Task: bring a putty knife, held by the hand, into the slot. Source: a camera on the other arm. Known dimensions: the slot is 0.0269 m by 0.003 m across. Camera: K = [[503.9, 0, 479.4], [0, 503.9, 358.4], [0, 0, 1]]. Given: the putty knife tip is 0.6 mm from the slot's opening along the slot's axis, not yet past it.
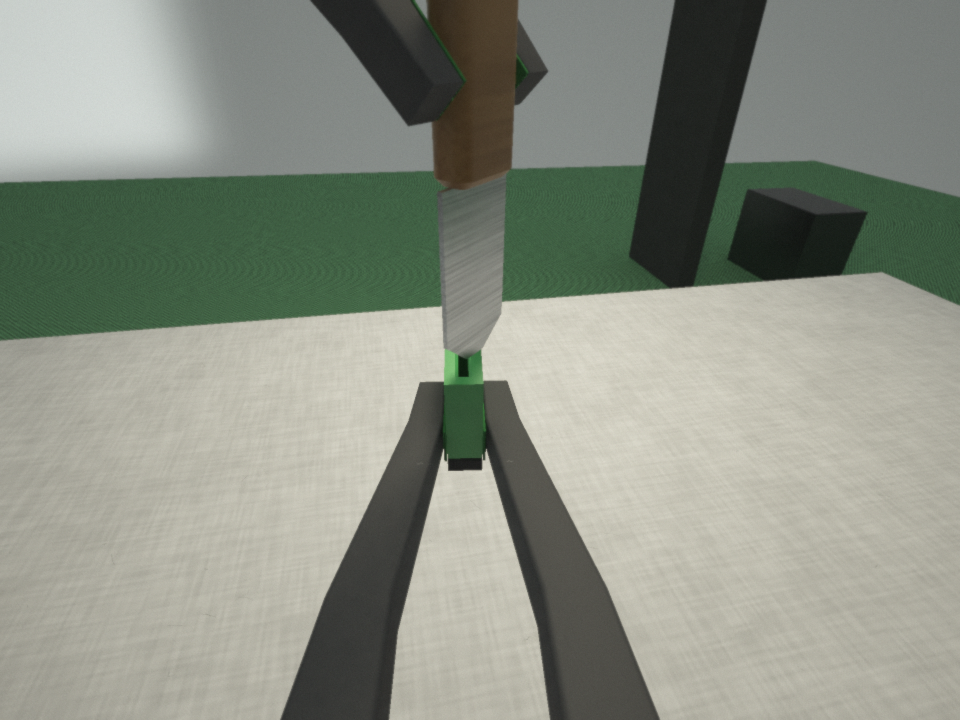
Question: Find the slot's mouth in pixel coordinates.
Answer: (463, 346)

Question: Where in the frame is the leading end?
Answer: (474, 353)

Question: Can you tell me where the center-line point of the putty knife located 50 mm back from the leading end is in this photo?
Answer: (474, 178)

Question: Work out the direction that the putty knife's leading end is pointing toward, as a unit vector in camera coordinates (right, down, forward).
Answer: [-0.01, 0.83, 0.56]

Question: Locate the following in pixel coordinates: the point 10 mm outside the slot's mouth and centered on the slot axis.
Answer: (462, 318)

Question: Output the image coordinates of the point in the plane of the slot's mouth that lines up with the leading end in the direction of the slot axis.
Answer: (474, 354)

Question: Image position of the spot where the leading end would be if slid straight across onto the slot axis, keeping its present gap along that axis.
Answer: (462, 344)

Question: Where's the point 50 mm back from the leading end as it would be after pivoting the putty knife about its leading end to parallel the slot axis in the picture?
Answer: (474, 183)

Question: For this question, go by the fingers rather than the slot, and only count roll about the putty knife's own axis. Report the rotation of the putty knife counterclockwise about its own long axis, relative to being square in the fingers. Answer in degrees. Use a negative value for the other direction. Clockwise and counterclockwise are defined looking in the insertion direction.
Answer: 1

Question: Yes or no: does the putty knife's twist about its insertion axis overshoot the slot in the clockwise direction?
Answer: Yes

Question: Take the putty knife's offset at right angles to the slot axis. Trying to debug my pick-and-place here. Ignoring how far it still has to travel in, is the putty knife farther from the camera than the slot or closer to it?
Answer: Closer

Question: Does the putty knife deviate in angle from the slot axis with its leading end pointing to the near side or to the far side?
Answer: Near side

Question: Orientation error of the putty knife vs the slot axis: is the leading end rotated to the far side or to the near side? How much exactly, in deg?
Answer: Near side, 4 deg
